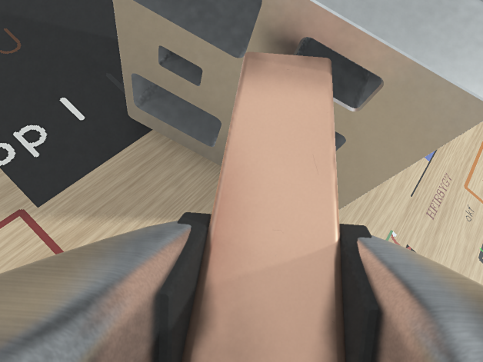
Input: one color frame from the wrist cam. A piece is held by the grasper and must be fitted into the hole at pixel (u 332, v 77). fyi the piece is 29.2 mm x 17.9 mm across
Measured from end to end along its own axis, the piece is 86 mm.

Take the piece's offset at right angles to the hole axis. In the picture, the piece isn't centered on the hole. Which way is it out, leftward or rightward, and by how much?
Leftward, 15 mm
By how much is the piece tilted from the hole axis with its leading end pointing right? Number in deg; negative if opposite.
-17
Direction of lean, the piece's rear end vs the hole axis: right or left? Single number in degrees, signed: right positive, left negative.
17
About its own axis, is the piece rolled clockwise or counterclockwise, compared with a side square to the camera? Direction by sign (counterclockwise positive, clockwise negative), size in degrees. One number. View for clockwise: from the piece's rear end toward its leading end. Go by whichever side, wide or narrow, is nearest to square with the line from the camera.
0
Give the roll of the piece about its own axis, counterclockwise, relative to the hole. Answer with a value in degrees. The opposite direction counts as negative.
17
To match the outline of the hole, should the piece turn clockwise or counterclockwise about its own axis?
clockwise
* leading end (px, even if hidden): [286, 72]
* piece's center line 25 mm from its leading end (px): [282, 128]
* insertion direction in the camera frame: [0.36, -0.73, 0.58]
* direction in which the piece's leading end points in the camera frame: [0.06, -0.79, 0.61]
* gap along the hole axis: 4 mm
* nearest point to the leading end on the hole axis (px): [329, 85]
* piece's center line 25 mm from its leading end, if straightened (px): [257, 123]
